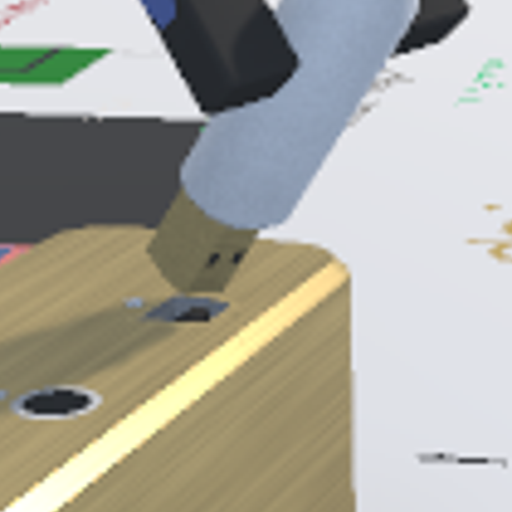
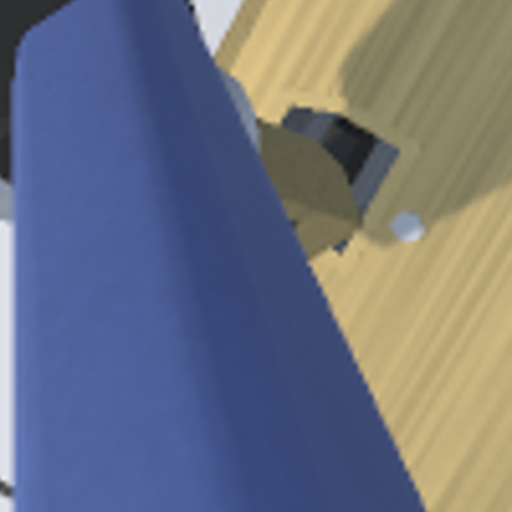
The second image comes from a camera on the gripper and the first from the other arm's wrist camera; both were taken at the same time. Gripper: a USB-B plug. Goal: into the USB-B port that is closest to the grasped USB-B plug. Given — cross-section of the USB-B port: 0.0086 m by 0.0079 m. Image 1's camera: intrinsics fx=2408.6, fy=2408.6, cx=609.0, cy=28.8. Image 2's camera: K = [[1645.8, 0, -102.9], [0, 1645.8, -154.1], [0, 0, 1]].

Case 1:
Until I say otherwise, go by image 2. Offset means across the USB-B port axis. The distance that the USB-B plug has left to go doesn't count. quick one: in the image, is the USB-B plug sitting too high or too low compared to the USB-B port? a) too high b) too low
b
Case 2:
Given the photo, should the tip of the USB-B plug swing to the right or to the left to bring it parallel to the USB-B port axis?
Left
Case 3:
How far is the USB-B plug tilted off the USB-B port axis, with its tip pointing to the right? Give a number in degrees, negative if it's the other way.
26
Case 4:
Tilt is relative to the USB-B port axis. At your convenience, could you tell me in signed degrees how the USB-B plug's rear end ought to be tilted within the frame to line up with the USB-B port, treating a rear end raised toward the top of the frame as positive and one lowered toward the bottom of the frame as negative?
-20°
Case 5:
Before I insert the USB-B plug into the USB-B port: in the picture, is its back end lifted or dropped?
Lifted
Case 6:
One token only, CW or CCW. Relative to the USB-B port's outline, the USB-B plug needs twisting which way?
CCW
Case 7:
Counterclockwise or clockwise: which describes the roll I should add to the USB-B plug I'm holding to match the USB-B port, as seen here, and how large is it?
Counterclockwise, 28°.
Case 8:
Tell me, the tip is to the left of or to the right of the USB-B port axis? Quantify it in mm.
0.1 mm left
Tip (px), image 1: (187, 271)
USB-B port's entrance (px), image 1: (188, 309)
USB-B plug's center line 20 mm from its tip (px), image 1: (266, 142)
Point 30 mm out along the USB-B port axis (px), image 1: (179, 51)
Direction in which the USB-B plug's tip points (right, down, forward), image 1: [-0.51, 0.75, 0.42]
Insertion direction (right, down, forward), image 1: [0.00, 0.98, 0.21]
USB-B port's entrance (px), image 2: (320, 171)
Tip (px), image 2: (304, 208)
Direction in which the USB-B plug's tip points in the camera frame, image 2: [0.78, 0.34, 0.52]
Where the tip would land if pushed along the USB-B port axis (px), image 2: (319, 196)
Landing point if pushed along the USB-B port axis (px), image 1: (188, 304)
